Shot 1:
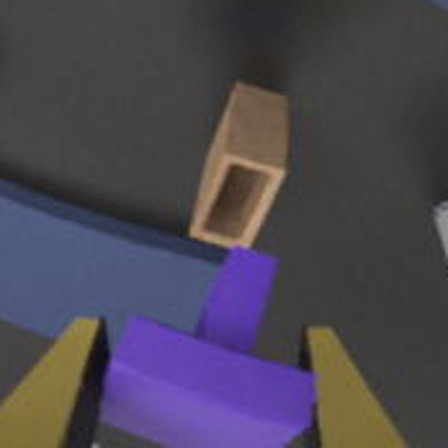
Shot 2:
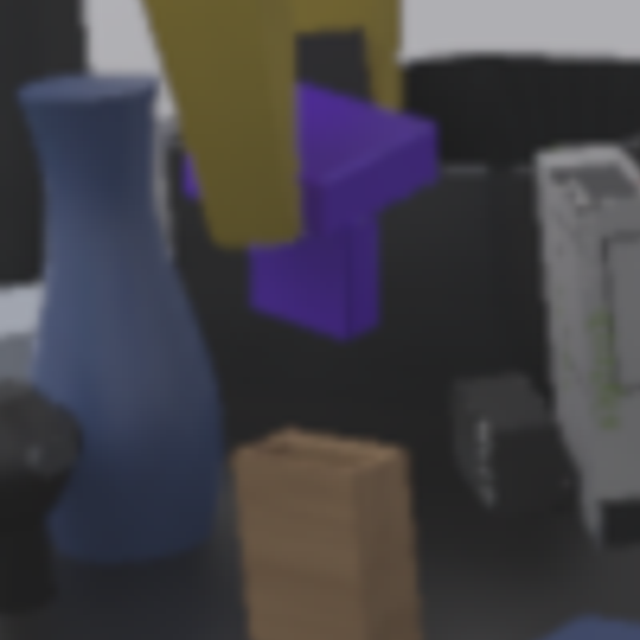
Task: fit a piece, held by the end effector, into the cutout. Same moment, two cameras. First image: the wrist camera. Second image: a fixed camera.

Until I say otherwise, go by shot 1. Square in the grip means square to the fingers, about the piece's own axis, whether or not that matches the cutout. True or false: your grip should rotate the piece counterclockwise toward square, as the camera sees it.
True

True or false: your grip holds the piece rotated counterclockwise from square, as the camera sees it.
False

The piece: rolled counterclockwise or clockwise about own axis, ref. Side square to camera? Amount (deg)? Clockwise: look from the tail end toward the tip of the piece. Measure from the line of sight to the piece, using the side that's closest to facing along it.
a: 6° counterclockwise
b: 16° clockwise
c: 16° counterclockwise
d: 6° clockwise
d

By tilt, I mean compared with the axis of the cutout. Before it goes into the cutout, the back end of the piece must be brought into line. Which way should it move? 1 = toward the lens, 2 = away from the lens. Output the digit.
1

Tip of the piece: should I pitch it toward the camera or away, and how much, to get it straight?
Away, 9°

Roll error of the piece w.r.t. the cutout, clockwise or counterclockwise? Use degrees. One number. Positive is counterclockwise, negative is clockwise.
1

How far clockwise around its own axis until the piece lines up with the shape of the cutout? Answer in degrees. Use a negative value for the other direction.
1

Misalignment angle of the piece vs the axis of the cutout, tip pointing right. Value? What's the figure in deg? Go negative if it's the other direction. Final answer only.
9

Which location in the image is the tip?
(241, 279)

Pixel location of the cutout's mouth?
(235, 205)

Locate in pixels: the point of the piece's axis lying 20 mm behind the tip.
(216, 350)

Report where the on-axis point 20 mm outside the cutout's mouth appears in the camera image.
(228, 256)

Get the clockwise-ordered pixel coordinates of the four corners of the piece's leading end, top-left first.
(234, 243), (279, 259), (247, 310), (207, 296)

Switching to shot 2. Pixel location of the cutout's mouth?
(318, 452)

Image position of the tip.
(314, 313)

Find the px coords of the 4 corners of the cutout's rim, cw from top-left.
(253, 451), (289, 437), (385, 452), (349, 467)

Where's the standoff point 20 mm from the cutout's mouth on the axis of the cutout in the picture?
(309, 354)

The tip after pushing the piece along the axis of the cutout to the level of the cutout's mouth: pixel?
(326, 447)

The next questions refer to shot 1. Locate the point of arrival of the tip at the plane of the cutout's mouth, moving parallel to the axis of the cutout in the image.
(249, 207)

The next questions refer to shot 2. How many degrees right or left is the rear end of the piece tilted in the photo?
3° right.
